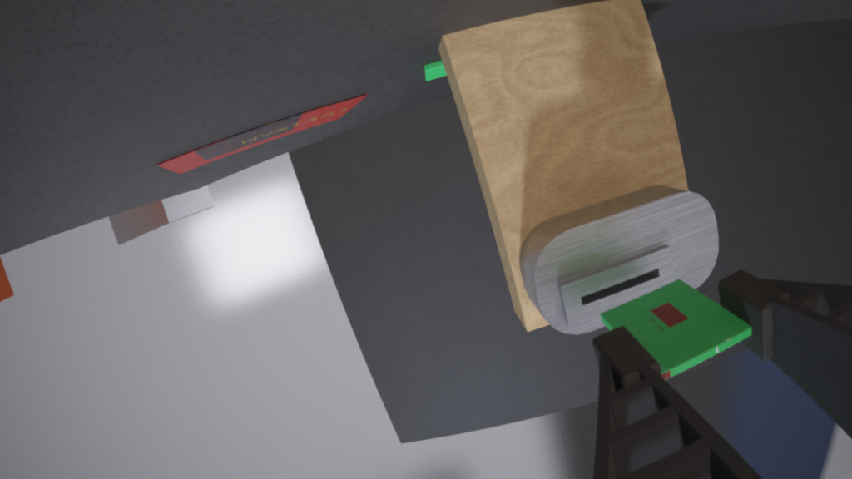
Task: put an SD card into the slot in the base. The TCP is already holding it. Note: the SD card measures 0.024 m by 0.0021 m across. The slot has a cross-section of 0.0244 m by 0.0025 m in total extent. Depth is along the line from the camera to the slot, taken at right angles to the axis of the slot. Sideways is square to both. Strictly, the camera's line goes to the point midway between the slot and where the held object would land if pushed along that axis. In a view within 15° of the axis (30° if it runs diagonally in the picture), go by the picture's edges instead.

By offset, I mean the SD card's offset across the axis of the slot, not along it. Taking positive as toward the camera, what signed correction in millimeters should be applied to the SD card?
+2.5 mm

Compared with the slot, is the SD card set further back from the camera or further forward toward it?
Further back

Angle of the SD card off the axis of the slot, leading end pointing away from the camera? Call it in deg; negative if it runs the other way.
2

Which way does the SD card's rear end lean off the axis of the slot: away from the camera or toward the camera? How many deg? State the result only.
Toward, 2°

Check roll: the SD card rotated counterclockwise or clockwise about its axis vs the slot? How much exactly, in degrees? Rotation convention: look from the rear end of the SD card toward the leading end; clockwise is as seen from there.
Counterclockwise, 4°

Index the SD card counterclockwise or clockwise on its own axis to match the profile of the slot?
Clockwise

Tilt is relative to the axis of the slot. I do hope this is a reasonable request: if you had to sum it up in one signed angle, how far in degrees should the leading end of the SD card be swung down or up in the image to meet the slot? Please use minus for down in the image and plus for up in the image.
-2°

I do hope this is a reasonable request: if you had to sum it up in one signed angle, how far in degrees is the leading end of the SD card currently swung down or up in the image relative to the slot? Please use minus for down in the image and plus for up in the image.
+2°
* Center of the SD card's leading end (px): [641, 299]
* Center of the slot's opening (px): [621, 286]
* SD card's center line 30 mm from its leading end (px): [701, 351]
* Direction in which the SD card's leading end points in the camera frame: [0.01, -0.23, 0.97]
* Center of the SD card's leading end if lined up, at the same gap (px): [634, 295]
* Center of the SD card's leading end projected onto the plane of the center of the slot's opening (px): [628, 290]
